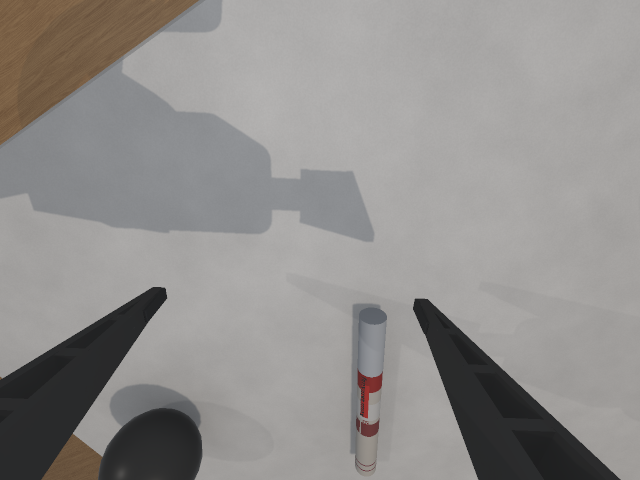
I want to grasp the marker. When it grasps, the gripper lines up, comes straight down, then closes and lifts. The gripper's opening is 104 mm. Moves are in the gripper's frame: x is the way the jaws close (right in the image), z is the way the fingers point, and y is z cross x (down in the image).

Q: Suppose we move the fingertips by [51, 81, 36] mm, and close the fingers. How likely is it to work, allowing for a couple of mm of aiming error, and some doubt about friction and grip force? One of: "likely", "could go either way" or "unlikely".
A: could go either way

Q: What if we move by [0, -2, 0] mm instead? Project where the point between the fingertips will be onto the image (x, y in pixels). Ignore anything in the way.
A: [290, 293]

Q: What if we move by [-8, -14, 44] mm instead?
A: [282, 228]
